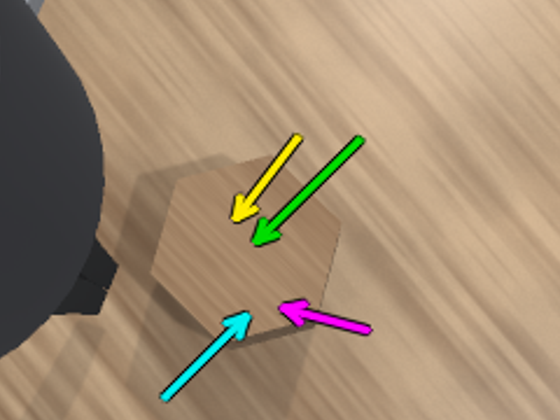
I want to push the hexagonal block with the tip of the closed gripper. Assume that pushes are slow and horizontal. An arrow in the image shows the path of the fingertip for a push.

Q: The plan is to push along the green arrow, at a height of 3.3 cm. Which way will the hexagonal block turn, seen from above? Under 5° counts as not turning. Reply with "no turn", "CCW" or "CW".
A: no turn
